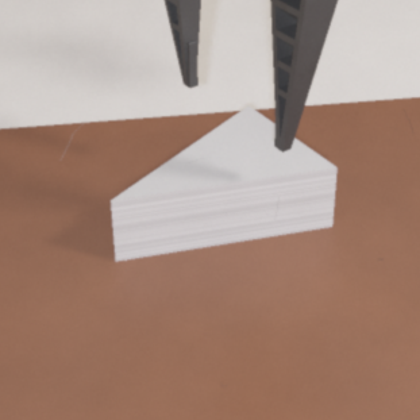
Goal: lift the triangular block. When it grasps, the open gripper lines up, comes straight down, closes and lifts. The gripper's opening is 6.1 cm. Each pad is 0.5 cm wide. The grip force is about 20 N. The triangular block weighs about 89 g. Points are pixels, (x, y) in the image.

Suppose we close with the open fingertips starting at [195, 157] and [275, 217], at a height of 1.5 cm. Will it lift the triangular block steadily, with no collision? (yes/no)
yes
